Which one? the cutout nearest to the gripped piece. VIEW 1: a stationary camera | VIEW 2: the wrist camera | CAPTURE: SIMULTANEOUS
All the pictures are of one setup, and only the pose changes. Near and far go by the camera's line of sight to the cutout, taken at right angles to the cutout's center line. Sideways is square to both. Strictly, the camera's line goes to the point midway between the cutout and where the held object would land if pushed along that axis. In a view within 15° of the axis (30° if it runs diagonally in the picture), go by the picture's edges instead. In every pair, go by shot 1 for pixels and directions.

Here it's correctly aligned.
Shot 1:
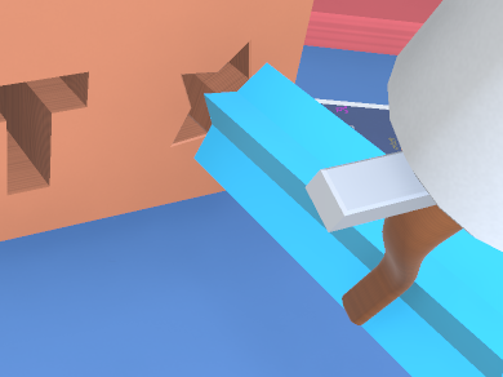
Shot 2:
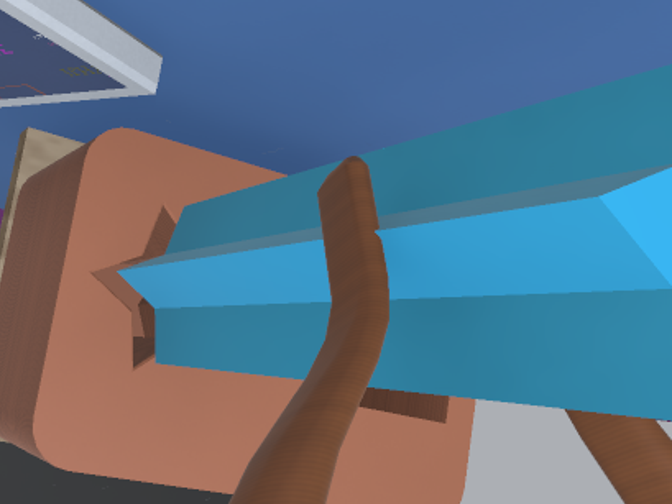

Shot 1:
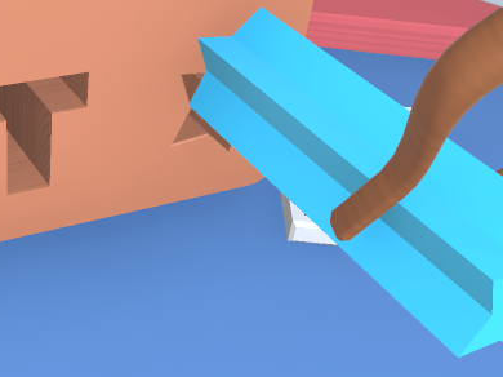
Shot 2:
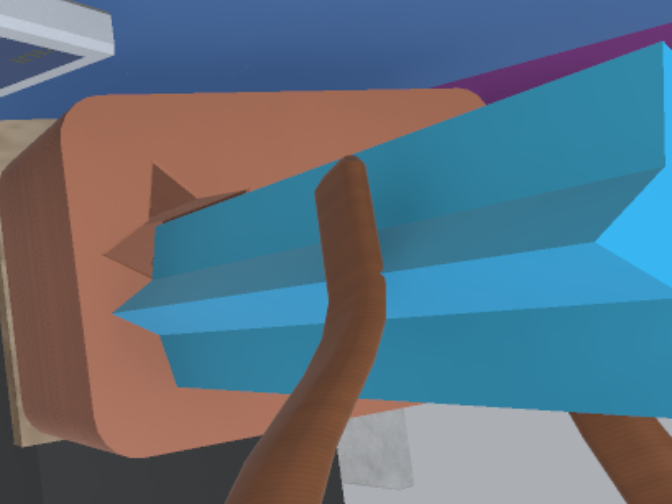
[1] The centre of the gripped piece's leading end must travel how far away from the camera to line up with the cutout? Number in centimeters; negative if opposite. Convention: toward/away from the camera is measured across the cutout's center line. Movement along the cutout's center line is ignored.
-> 0.6

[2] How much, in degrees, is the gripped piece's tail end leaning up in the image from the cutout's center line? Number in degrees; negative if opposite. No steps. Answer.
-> -0.2

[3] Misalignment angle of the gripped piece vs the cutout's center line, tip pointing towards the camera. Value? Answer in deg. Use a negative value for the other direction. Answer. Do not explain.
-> -0.3

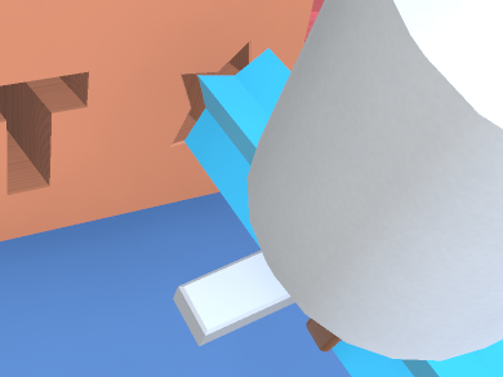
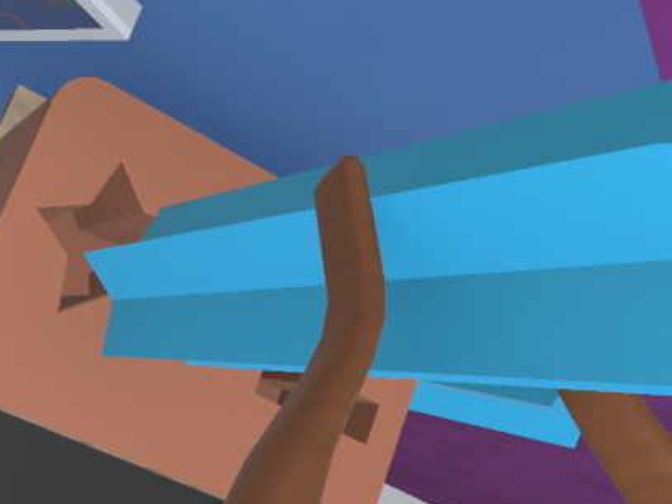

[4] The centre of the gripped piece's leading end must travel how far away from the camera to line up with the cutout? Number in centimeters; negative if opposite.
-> 1.1

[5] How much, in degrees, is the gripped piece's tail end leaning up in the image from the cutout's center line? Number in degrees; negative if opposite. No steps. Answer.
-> -6.4

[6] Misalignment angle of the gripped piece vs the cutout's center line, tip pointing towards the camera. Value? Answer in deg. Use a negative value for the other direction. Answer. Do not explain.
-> -2.1
